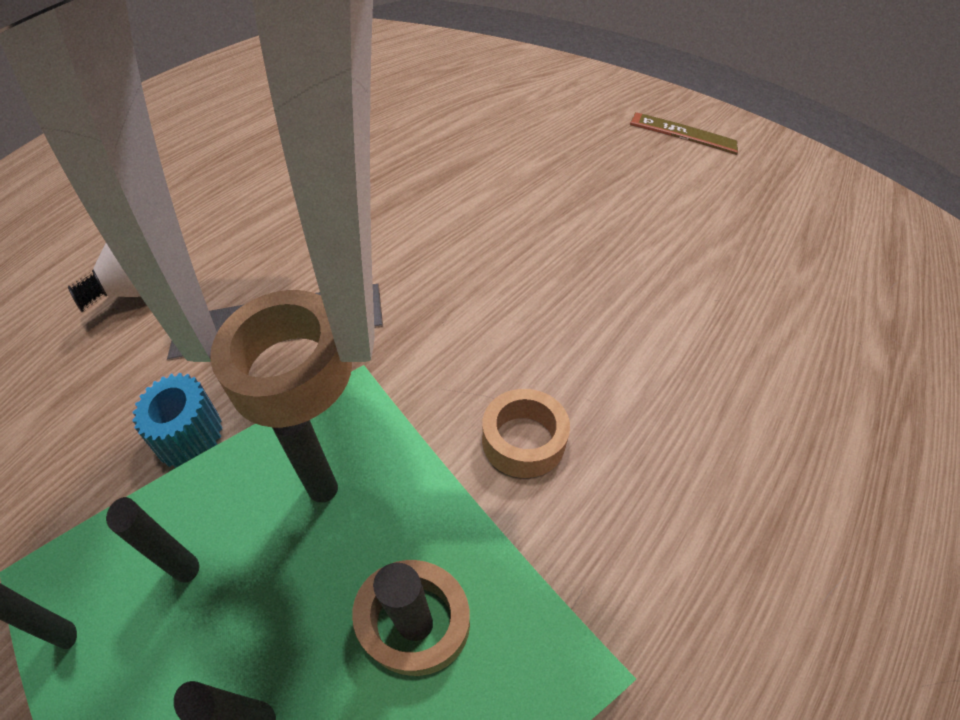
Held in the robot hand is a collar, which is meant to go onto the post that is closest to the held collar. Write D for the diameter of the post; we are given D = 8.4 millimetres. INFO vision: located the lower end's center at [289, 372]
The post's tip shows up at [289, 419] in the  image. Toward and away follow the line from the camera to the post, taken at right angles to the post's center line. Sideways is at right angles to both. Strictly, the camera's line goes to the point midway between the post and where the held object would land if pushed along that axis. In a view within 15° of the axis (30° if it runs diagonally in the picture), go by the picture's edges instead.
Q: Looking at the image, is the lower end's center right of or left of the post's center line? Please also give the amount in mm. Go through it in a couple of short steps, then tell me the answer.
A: Lower end at [289, 372], post at [289, 419]
Gap along the axis ≈ 15.6 mm
Pushed straight on, it lands at [308, 419]
Its miss has a component of 17.6 px right
Scale that way ≈ 4.58 px/mm
Offset = 17.6 / 4.58 = 3.8 mm
Final answer: right, 3.8 mm
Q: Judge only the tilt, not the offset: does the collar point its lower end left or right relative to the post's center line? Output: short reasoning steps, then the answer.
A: Lower end at [289, 372]
10 mm back along its center line: [274, 337]
If it were straight, that would be at [275, 336]
The difference has a component of 1.6 px left
At about 5.56 px/mm, that's 1.6 / 5.56 = 0.3 mm
Its tail end leans asin(0.3 / 10) = 2° that way, so its lower end points right
Final answer: right
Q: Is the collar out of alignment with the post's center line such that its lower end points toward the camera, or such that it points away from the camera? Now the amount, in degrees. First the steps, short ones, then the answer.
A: If it were straight, the collar would be seen about 44° from end-on
It's seen about 42° from end-on
Its tail end leans 44 - 42 = 2° toward the camera, so its lower end points away from the camera
Final answer: away, 2°
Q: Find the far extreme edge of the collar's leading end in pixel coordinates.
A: [271, 331]
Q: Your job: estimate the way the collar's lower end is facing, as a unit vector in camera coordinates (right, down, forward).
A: [0.00, 0.63, 0.78]
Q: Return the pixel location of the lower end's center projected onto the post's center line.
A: [268, 372]
